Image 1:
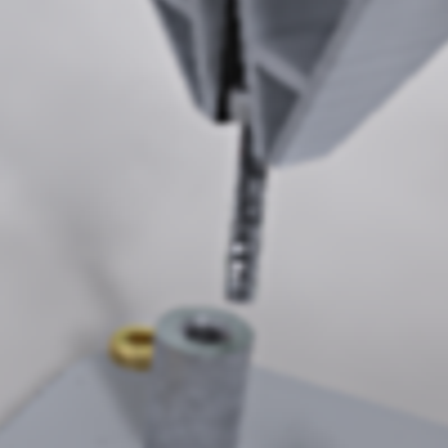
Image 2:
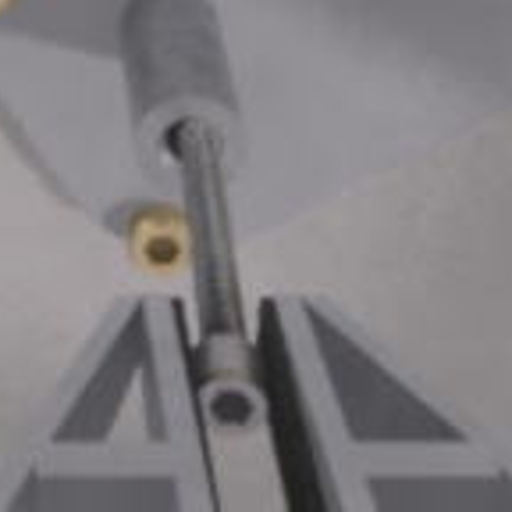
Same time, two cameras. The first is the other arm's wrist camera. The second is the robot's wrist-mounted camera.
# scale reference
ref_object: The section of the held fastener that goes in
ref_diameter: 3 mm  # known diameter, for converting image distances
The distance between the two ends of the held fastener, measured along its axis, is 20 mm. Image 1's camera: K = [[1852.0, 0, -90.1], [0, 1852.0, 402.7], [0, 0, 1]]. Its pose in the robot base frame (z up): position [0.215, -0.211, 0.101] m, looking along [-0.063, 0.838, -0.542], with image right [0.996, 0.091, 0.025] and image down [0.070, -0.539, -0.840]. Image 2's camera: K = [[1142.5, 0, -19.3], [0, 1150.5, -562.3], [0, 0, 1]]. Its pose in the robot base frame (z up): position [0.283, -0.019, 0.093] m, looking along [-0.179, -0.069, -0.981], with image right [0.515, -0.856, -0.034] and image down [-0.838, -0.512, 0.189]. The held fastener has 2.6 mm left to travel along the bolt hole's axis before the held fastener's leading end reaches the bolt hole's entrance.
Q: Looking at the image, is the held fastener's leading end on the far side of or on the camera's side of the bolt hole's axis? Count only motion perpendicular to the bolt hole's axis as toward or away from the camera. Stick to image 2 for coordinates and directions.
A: Camera's side

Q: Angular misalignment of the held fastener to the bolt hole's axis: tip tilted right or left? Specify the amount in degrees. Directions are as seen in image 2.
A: Right, 3°
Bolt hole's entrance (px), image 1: (205, 330)
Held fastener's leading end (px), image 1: (239, 298)
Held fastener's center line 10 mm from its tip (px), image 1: (249, 195)
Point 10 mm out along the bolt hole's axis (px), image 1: (217, 230)
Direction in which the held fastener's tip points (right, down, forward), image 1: [0.00, 0.87, 0.50]
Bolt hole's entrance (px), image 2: (190, 146)
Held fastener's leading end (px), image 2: (198, 135)
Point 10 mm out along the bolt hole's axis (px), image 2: (212, 264)
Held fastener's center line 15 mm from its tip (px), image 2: (221, 329)
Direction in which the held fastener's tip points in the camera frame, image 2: [0.09, -0.19, 0.98]
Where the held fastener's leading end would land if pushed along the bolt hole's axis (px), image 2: (193, 108)
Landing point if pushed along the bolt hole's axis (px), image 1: (236, 323)

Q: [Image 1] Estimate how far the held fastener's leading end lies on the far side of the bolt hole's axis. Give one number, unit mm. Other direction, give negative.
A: +2.0
